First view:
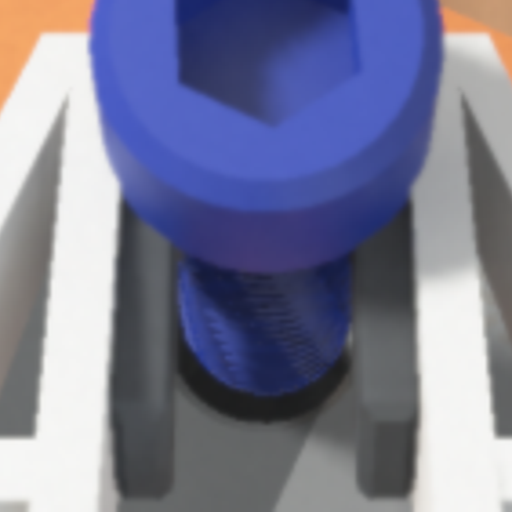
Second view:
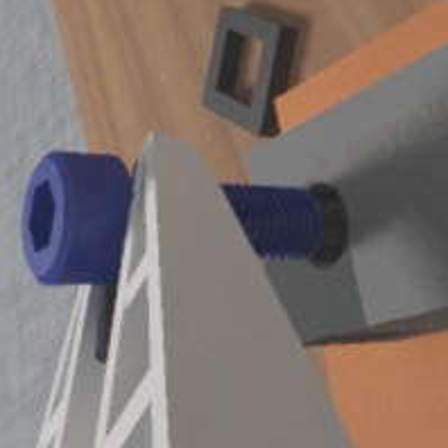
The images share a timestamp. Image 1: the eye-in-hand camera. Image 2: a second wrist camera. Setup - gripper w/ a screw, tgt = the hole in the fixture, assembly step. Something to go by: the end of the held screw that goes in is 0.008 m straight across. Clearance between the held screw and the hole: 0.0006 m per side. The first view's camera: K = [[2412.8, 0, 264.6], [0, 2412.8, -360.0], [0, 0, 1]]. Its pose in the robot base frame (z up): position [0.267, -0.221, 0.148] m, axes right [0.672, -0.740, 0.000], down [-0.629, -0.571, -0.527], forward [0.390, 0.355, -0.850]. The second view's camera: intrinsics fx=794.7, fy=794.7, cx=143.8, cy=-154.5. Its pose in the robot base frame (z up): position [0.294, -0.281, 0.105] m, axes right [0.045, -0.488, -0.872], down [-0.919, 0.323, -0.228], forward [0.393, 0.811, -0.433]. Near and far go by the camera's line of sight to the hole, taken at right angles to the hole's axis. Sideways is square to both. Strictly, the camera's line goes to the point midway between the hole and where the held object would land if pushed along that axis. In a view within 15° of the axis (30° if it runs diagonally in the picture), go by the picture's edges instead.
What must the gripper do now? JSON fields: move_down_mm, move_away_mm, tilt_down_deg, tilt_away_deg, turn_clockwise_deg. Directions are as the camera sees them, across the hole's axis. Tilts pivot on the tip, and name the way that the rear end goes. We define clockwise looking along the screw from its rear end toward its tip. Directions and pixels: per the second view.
{"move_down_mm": -0.1, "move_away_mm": 0.4, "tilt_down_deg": 0, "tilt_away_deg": 0, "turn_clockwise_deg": 0}
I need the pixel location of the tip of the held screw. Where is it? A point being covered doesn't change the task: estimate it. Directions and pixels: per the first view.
(267, 311)
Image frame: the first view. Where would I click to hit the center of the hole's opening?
(263, 323)
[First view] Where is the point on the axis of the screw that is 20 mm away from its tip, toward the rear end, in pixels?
(266, 162)
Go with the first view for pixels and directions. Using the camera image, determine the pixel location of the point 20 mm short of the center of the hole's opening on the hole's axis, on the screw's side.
(262, 180)
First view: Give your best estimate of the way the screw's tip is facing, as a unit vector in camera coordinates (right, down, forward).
[0.00, 0.53, 0.85]
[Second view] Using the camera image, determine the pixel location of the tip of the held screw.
(301, 222)
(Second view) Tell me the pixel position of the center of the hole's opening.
(319, 222)
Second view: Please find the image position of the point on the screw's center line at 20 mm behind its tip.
(156, 218)
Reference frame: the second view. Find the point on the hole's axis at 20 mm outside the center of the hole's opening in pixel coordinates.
(178, 218)
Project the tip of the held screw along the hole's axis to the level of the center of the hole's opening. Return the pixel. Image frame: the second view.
(321, 223)
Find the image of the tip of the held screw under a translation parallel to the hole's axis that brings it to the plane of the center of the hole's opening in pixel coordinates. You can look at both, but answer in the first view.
(267, 329)
